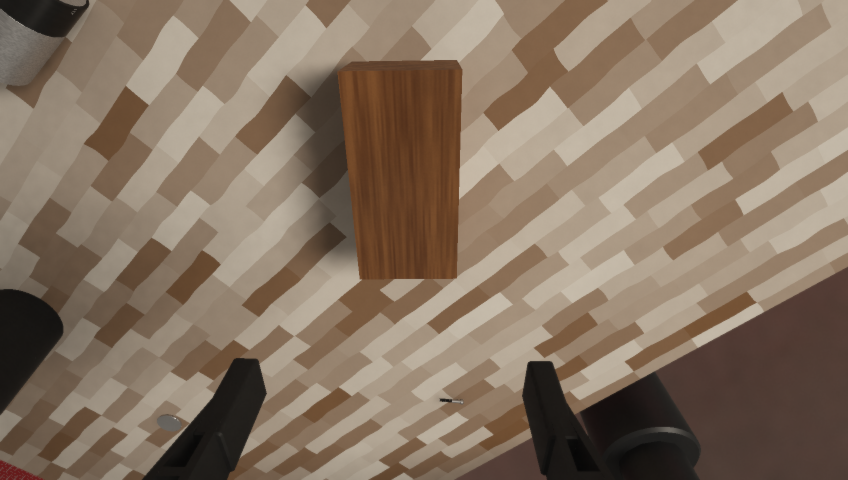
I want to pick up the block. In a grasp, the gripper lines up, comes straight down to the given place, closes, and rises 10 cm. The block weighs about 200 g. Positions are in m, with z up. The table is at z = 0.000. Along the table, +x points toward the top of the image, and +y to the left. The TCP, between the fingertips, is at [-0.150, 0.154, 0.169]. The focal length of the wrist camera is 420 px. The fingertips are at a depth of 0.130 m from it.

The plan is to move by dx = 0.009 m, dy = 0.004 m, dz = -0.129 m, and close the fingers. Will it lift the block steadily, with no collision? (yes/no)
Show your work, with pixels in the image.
Open fingertips: [332, 191] and [474, 192]
Their height above the table: 0.040 m
Way in: clear.
The fingers overlap it by 0.004 m from their tips.
Width at the pads: 0.060 m
Once gripped, the pads press on it head-on.
Weight: about 200 g
Center of mass: [406, 174], 0.004 m horizontally from the middle of where it's gripped
The pads can hold that.
Answer: yes
